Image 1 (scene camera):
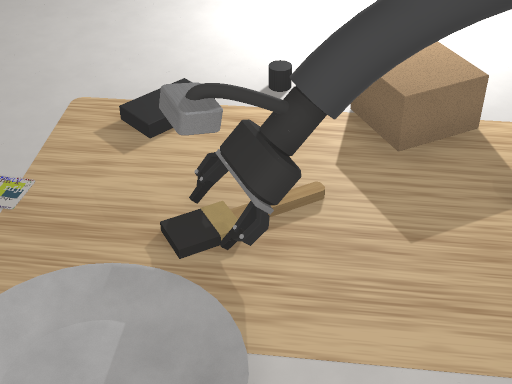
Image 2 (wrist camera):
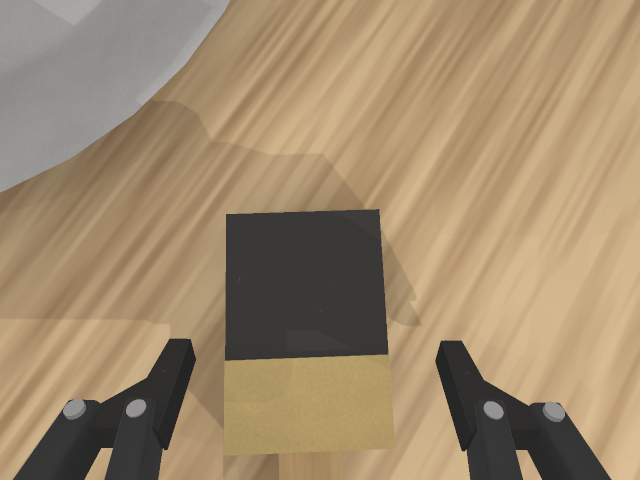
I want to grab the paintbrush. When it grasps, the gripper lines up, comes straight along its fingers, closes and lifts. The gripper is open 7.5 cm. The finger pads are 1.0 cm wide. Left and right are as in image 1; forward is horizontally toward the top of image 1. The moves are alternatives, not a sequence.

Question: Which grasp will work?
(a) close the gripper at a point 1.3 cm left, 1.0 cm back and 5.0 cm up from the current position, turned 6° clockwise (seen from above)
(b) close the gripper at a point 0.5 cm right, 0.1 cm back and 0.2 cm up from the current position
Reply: (b)

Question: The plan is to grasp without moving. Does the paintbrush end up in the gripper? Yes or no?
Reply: Yes

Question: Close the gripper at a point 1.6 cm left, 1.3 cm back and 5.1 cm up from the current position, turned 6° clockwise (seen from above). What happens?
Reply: The fingers miss it, and close on air.

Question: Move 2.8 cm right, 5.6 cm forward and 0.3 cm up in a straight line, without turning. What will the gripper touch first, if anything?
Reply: The paintbrush

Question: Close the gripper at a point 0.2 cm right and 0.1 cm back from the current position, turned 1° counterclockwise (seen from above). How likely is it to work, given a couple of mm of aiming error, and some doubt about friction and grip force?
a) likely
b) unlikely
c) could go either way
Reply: a

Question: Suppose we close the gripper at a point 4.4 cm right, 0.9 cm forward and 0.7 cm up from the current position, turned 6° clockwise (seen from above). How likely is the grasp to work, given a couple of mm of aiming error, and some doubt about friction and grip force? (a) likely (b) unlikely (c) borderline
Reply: c
